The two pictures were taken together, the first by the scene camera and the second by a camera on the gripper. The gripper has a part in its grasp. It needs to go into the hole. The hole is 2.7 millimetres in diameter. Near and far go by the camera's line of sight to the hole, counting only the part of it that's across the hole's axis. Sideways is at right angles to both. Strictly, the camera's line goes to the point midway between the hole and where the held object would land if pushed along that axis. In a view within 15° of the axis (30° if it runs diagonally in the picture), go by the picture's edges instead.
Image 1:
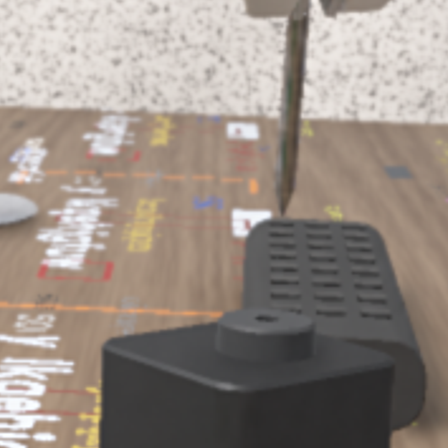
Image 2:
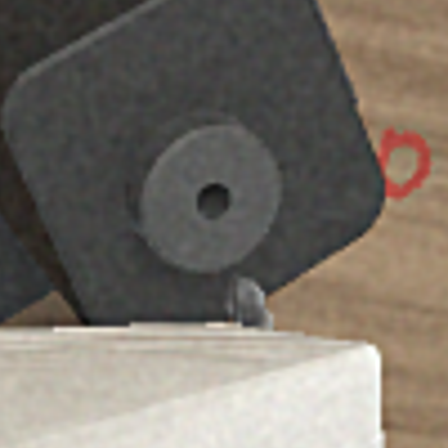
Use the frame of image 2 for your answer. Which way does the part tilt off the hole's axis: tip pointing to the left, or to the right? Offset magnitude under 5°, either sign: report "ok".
right
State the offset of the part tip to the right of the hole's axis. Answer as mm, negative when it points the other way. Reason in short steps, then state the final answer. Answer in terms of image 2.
Tip at x=235, y=276, hole at x=213, y=201
Gap along the axis ≈ 11.9 mm
Pushed straight in, it lands at x=170, y=208
Its miss has a component of 36.3 px to the left
Scale that way ≈ 14.82 px/mm
Offset = 36.3 / 14.82 = 2.4 mm
So: -2.4
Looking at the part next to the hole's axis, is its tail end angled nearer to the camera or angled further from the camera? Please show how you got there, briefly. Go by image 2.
Tip at x=235, y=276
10 mm back along its center line: x=259, y=339
If it were straight, that would be at x=298, y=342
The difference has a component of 28.8 px nearer to the camera
At about 14.37 px/mm, that's 28.8 / 14.37 = 2.0 mm
Its tail end leans asin(2.0 / 10) = 12° that way, so its tip points further from the camera
So: nearer
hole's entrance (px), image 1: x=266, y=318
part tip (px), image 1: x=282, y=216
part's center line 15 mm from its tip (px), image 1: x=293, y=85
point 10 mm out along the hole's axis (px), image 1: x=270, y=227
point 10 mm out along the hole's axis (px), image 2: x=270, y=256
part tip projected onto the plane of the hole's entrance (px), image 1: x=277, y=325
